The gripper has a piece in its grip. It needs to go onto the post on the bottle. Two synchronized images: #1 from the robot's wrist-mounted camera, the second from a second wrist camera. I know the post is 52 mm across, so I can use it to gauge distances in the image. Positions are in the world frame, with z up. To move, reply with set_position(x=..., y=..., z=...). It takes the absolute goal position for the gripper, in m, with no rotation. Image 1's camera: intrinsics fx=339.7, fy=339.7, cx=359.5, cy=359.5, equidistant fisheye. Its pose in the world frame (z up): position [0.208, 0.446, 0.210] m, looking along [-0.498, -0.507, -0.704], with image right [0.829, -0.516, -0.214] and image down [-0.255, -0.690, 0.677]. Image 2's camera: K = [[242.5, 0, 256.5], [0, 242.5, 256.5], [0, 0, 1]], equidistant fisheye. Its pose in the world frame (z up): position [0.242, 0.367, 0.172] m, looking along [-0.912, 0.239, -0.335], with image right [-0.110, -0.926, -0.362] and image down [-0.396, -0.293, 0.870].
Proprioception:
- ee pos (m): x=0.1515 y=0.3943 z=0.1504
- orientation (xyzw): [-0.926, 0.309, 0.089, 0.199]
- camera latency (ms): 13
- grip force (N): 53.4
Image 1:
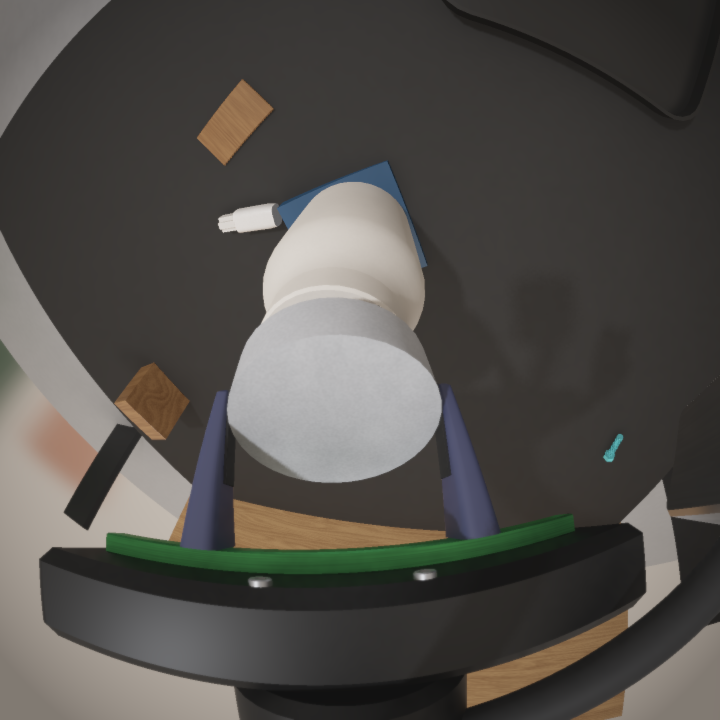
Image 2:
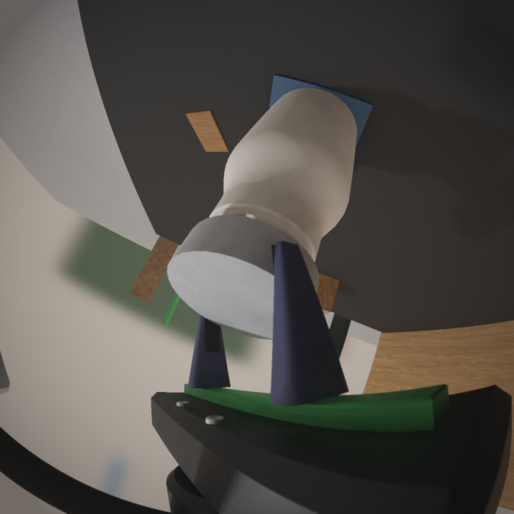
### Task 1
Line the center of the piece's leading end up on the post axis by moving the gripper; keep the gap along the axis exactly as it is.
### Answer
set_position(x=0.1502, y=0.3952, z=0.1507)
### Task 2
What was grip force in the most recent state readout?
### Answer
53.4 N
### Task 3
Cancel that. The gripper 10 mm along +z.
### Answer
set_position(x=0.1515, y=0.3943, z=0.1604)
